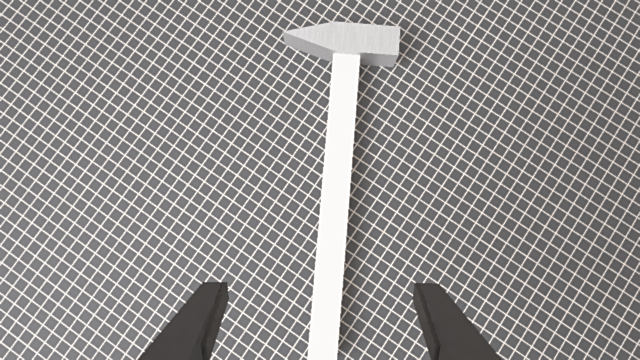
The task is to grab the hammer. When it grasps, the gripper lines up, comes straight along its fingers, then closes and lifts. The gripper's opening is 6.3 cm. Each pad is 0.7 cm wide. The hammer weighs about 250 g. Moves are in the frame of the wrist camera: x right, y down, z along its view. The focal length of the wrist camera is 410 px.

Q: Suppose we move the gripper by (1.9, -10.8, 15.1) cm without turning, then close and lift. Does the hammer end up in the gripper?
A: Yes
